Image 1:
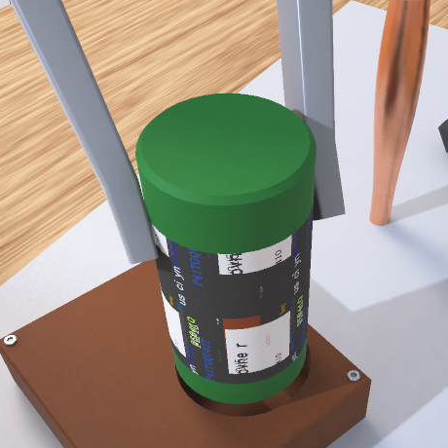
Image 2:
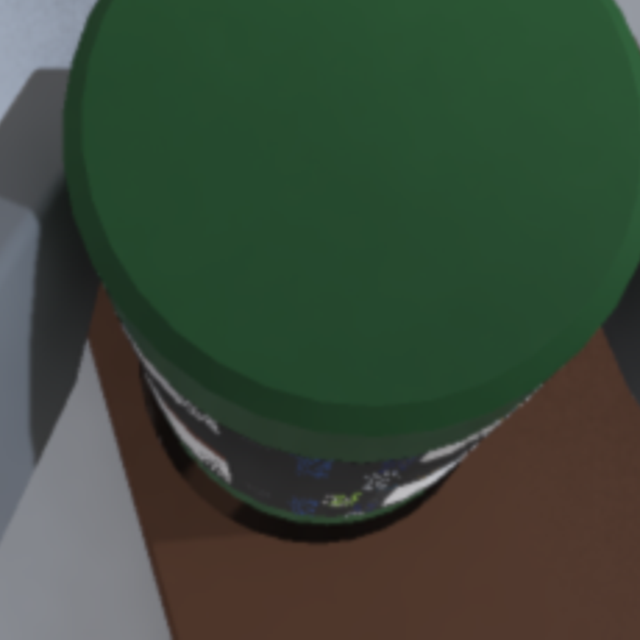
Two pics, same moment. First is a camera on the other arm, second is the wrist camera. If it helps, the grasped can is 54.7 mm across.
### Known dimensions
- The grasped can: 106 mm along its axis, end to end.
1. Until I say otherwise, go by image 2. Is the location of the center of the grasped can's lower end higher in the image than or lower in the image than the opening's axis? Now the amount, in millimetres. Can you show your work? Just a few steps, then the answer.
Lower end at [322, 329], opening at [313, 342]
Gap along the axis ≈ 6.8 mm
Pushed straight in, it lands at [320, 337]
Its miss has a component of 5.2 px toward the top of the picture
Scale that way ≈ 6.5 px/mm
Offset = 5.2 / 6.5 = 0.8 mm
So: higher, 0.8 mm
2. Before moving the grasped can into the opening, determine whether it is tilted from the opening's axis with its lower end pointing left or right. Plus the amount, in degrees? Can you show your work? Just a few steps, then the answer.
Lower end at [322, 329]
50 mm back along its center line: [335, 251]
If it were straight, that would be at [337, 253]
The difference has a component of 2.2 px left
At about 7.86 px/mm, that's 2.2 / 7.86 = 0.3 mm
Its tail end leans asin(0.3 / 50) = 0° that way
So: 0 degrees
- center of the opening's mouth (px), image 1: [243, 358]
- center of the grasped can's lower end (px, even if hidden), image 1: [240, 351]
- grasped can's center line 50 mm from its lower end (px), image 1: [235, 268]
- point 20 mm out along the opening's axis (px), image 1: [241, 329]
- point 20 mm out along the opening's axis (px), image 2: [318, 317]
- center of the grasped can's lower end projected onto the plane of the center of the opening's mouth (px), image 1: [241, 361]
